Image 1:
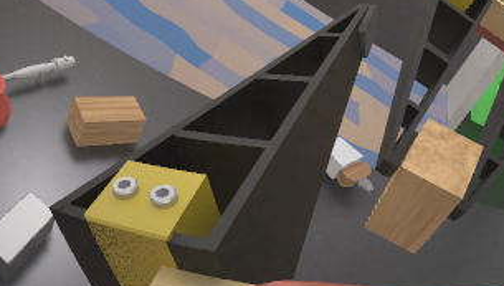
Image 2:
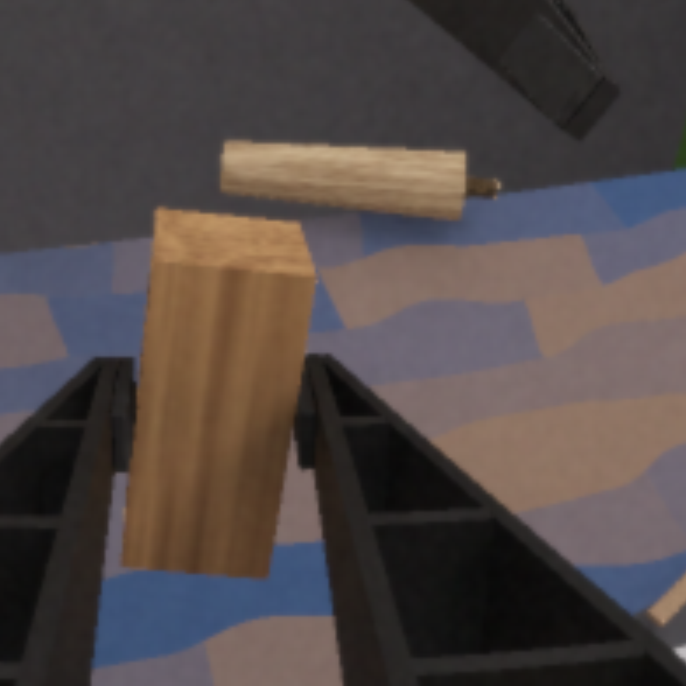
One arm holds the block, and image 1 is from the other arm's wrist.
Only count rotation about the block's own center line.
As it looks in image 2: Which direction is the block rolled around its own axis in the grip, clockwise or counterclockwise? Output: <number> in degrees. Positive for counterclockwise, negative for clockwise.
-7.3
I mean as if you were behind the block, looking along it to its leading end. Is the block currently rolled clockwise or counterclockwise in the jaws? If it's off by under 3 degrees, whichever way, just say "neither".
clockwise
